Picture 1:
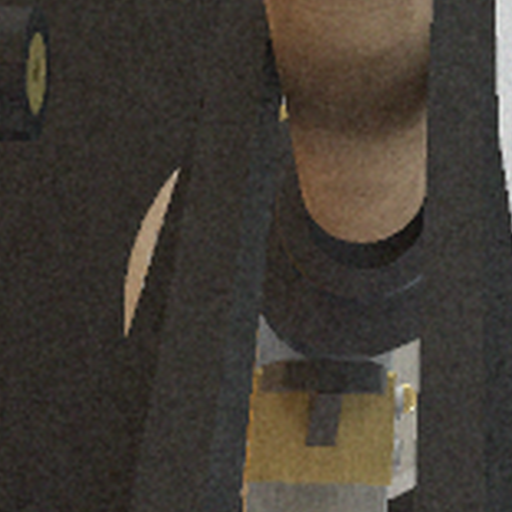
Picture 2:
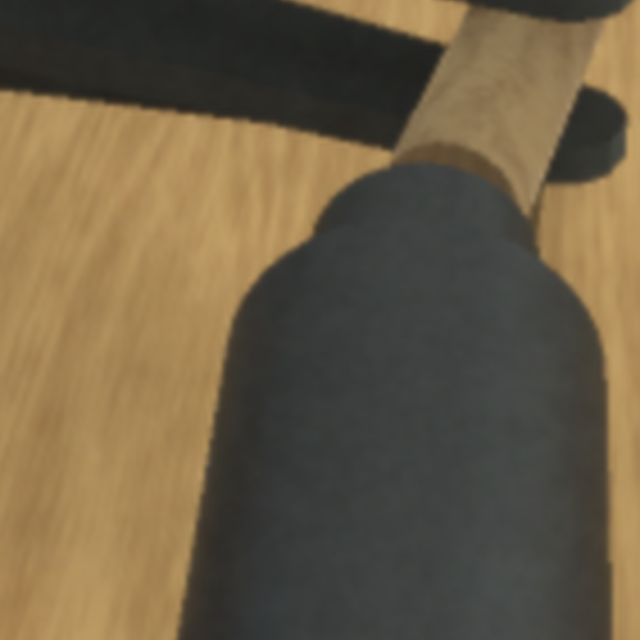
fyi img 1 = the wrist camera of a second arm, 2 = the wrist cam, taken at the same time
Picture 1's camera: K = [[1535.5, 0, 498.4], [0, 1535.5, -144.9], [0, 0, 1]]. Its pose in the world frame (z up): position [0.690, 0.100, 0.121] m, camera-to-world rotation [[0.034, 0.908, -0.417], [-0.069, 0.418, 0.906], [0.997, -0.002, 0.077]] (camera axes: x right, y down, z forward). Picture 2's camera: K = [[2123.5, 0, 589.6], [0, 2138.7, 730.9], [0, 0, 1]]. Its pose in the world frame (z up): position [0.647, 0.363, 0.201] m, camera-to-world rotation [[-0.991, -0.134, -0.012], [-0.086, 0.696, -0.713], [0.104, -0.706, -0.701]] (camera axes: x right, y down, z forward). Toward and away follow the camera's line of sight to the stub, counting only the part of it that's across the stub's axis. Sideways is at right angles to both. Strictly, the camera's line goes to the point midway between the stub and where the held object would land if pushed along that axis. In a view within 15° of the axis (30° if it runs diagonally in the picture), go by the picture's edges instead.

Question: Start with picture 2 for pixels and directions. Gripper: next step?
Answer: Tilt the held cover's tail end 11.9° left, pivoting on its leading end. Then slide it straight on.
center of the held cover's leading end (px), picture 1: (366, 205)
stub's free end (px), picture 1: (364, 180)
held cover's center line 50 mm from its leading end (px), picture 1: (349, 251)
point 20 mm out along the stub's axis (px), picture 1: (369, 246)
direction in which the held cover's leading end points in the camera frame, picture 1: [0.12, -0.32, -0.94]
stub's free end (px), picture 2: (448, 212)
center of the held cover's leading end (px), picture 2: (425, 261)
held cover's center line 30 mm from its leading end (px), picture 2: (404, 562)
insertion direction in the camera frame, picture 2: [0.18, -0.67, 0.72]
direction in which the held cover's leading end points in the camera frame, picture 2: [-0.01, -0.74, 0.67]
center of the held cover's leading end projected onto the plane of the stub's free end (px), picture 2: (447, 211)
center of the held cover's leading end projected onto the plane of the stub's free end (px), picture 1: (364, 180)
